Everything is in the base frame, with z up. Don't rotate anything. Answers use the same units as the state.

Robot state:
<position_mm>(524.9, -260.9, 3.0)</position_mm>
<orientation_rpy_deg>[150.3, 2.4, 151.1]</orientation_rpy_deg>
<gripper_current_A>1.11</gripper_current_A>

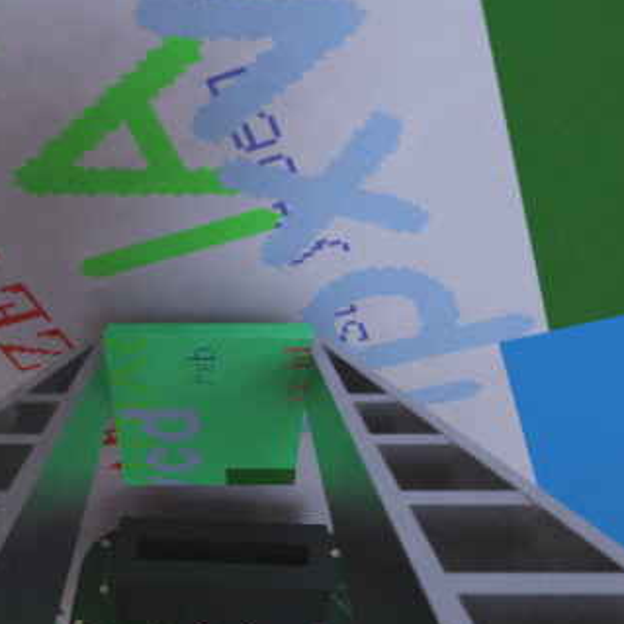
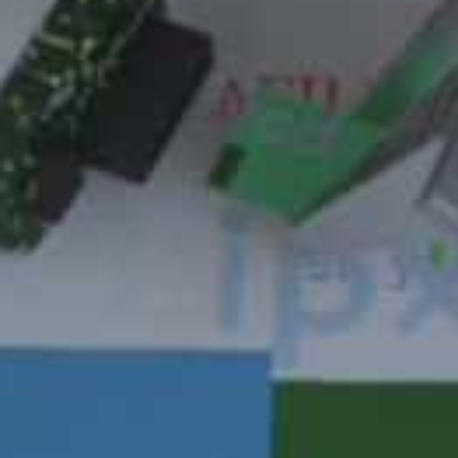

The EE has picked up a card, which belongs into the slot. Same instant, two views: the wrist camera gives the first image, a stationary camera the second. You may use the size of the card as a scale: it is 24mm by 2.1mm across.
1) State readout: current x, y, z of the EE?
(524.9, -260.9, 3.0)
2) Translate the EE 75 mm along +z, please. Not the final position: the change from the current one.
(0.0, 0.0, 75.0)
